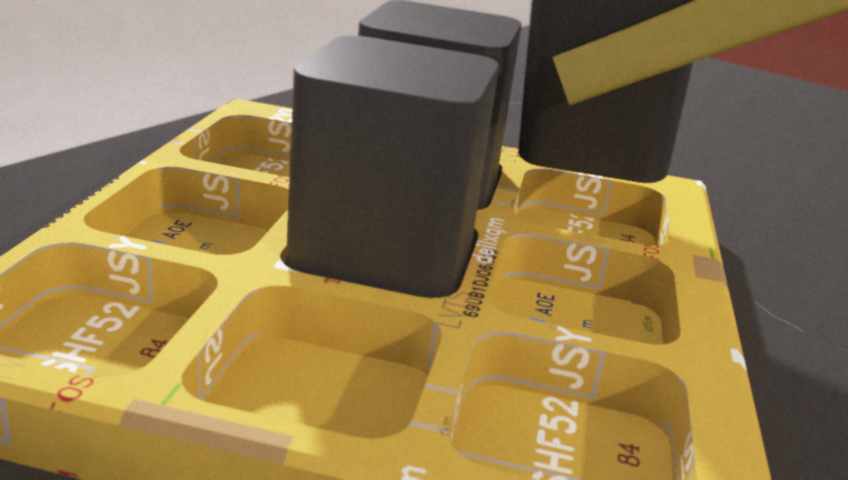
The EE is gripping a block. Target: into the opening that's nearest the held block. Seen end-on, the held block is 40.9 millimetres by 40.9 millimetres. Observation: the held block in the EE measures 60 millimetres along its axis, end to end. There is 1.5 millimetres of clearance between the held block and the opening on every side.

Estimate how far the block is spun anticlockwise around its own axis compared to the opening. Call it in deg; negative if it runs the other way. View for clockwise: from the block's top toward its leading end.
-3.4
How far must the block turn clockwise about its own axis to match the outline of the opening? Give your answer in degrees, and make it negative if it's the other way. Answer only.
-3.4
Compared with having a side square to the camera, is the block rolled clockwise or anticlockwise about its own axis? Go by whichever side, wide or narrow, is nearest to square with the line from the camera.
Clockwise
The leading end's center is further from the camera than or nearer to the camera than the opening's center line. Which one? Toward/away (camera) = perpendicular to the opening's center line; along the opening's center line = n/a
Further
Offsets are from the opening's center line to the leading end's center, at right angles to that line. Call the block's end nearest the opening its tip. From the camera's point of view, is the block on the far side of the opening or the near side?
The far side
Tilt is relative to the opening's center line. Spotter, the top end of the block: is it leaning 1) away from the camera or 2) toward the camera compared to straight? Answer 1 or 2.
2
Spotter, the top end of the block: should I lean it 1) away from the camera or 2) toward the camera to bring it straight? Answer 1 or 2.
1
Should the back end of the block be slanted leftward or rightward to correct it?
It should be slanted rightward.
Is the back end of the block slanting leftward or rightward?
It slants leftward.
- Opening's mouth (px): [592, 203]
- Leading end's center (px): [598, 135]
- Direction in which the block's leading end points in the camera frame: [0.00, 0.77, 0.63]
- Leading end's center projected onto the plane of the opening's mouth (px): [584, 199]
